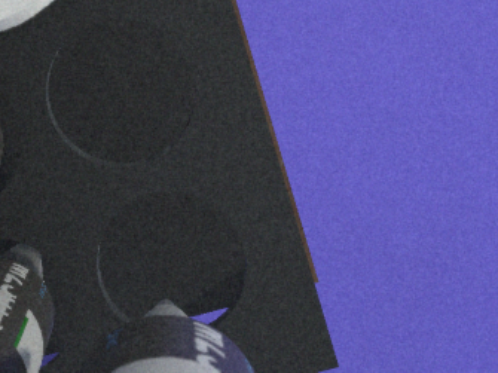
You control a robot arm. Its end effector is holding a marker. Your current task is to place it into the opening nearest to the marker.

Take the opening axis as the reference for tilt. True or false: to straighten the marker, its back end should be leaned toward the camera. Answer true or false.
false

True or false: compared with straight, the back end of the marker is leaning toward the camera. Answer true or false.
true

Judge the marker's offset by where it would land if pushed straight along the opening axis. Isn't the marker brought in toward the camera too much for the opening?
Yes
